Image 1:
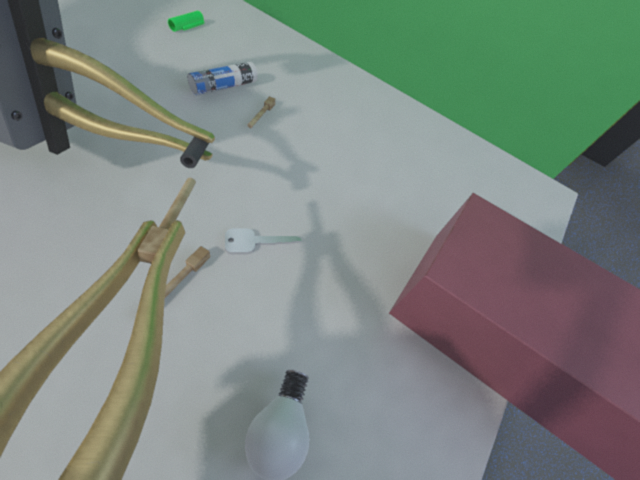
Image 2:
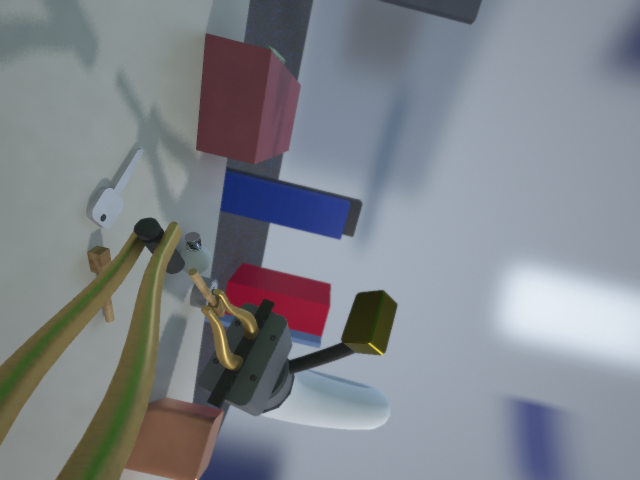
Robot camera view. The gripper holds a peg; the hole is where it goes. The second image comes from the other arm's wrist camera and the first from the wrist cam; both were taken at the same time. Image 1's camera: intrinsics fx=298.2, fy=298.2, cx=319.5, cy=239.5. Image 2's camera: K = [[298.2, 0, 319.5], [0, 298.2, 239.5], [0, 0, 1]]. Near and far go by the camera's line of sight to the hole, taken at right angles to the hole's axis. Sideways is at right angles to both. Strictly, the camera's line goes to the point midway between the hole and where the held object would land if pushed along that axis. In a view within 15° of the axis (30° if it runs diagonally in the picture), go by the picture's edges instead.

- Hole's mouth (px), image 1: (188, 161)
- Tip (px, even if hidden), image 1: (191, 180)
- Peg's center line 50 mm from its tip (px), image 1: (148, 257)
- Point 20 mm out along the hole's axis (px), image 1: (174, 183)
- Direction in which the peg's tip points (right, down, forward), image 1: [0.01, -0.70, 0.71]
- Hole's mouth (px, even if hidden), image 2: (175, 265)
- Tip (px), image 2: (192, 271)
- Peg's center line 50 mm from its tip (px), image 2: (219, 311)
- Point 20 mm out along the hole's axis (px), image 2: (190, 286)
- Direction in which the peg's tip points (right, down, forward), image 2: [0.00, -0.60, -0.80]
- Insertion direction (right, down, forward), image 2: [0.00, -0.60, -0.80]
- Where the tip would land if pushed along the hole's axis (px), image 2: (180, 253)
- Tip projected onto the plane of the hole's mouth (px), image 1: (200, 164)
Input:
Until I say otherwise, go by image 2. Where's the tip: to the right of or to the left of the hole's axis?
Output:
Right
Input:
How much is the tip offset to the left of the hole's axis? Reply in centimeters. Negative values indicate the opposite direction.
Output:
-0.5
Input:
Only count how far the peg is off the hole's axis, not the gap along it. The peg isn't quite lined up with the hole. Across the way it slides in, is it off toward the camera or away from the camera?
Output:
away
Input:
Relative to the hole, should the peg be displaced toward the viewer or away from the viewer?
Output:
Toward the viewer
